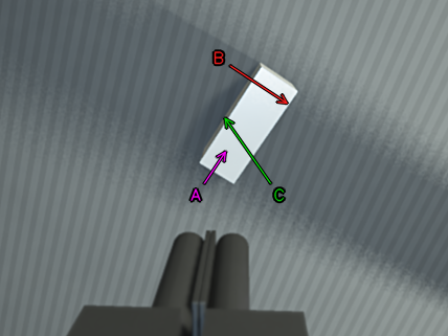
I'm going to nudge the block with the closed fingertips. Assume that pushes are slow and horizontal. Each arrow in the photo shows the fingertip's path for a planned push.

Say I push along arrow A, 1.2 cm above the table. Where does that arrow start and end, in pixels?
From (204, 183) to (225, 152)

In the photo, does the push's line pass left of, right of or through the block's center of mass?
Through it

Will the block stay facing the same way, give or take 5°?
Yes.
